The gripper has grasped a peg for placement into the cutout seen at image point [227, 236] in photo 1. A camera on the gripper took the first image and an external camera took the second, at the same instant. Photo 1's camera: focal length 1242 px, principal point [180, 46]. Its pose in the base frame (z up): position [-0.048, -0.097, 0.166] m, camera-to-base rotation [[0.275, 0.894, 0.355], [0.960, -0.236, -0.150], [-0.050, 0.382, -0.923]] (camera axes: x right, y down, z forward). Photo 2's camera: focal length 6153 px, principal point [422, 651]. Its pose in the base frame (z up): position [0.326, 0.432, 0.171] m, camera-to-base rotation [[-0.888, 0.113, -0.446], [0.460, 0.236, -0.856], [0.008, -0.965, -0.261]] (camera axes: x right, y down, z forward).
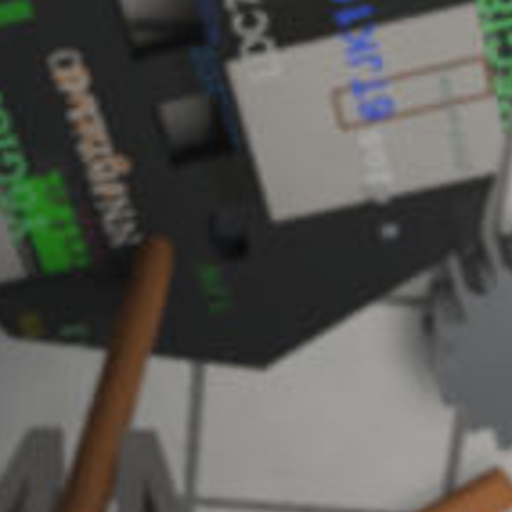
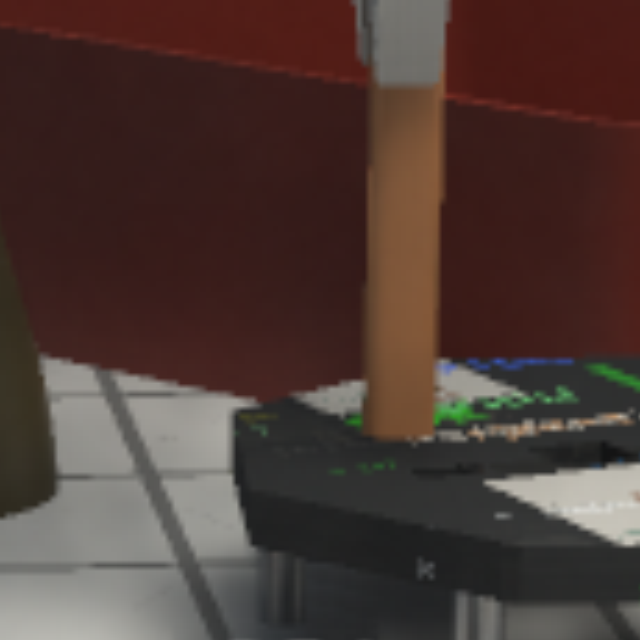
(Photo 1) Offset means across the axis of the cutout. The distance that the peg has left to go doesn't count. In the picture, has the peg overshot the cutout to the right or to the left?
It has overshot to the left.
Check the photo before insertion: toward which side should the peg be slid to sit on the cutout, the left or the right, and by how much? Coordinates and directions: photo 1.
The right, 9.5 mm
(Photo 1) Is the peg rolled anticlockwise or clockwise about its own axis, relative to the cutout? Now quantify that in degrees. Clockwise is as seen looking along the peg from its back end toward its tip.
17 degrees clockwise
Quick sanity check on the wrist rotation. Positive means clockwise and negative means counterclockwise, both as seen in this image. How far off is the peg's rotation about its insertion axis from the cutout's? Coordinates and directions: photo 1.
17°
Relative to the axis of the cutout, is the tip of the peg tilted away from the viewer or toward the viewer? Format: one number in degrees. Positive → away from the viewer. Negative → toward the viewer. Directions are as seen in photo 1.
2
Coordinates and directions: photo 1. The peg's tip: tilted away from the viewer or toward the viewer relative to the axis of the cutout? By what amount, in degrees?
2 degrees away
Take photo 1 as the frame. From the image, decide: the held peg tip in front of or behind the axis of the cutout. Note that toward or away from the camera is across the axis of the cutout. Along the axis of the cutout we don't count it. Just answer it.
Behind
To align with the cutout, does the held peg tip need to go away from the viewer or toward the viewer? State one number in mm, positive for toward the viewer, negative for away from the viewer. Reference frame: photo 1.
3.7
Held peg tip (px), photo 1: [154, 261]
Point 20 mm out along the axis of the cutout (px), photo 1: [225, 324]
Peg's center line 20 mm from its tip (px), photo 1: [130, 346]
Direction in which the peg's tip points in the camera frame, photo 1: [0.13, -0.35, 0.93]
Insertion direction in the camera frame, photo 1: [0.05, -0.38, 0.92]
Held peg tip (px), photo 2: [398, 434]
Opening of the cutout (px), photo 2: [445, 469]
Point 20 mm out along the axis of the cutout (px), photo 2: [447, 282]
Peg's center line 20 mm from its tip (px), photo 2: [403, 247]
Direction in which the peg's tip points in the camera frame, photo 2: [-0.03, 0.98, 0.18]
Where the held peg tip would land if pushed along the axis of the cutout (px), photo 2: [398, 449]
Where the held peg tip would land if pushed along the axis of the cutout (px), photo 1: [155, 254]
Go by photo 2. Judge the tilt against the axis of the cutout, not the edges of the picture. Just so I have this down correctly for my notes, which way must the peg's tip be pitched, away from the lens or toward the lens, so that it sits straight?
Away
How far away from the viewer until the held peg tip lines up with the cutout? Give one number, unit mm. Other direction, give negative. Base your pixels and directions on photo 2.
-8.9
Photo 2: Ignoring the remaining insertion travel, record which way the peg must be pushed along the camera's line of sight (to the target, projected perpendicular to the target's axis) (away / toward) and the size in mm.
Toward, 8.9 mm
